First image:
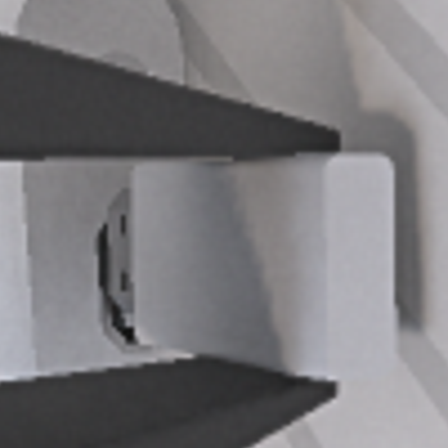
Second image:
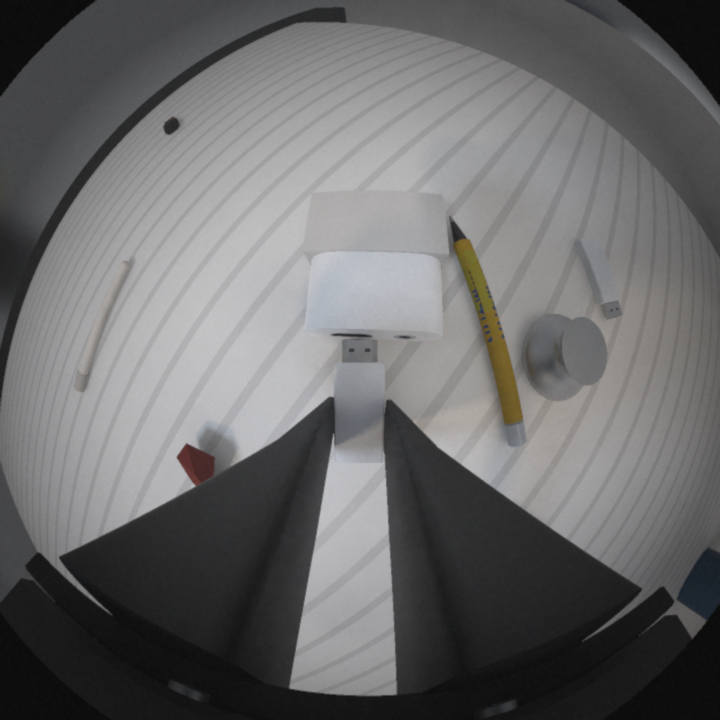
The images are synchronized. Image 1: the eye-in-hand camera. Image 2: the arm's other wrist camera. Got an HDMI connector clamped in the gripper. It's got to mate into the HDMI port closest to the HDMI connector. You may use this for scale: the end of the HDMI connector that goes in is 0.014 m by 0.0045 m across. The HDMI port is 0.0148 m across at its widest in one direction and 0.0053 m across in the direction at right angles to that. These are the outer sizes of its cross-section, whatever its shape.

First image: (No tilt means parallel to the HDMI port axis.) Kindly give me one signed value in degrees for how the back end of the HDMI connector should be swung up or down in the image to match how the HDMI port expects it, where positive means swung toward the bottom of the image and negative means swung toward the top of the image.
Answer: +3°
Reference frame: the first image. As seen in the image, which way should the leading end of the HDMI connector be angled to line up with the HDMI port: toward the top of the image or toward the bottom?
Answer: top
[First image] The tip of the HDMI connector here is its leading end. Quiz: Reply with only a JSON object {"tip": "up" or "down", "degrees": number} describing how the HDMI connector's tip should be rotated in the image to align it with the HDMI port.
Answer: {"tip": "up", "degrees": 3}
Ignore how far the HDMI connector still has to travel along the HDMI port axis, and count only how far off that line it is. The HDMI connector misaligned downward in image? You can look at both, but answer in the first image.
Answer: No
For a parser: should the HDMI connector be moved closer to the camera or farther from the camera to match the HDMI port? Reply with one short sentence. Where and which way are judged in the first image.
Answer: It should be moved farther from the camera.
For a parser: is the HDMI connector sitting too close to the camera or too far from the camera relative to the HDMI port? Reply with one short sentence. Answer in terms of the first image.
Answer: It is too close to the camera.
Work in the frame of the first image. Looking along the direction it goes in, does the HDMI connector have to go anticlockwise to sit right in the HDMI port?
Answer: Yes
